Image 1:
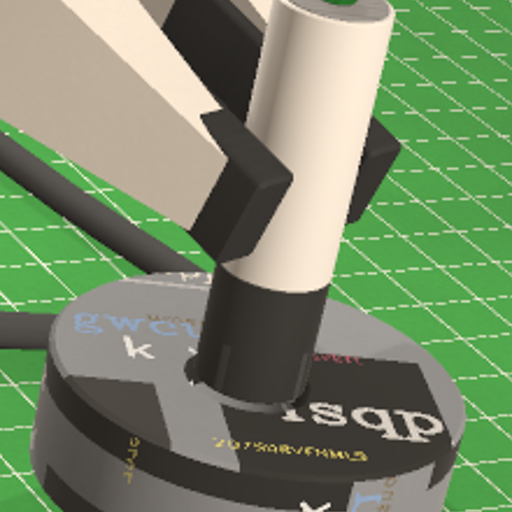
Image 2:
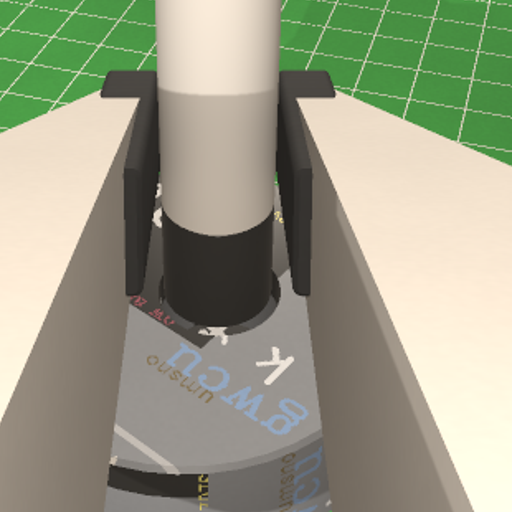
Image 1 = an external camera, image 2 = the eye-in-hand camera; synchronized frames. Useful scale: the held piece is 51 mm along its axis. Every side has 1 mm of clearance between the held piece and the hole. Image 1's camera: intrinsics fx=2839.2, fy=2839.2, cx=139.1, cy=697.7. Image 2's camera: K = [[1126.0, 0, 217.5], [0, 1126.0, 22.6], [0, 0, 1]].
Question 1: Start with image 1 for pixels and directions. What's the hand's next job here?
It's lined up and straight, so push it straight in.
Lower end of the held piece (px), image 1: (248,378)
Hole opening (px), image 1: (247,380)
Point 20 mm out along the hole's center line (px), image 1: (281,235)
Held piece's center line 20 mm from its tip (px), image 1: (282,233)
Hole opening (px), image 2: (219,289)
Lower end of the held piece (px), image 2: (217,289)
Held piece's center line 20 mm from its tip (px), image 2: (217,170)
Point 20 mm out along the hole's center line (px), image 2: (219,171)
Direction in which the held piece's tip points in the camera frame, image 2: [0.00, 0.86, 0.51]
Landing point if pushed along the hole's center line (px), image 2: (217,290)
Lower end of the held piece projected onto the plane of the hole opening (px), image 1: (248,379)

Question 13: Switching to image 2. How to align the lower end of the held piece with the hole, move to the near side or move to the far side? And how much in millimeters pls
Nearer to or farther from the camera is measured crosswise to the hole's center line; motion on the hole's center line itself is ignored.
0.1 mm to the far side
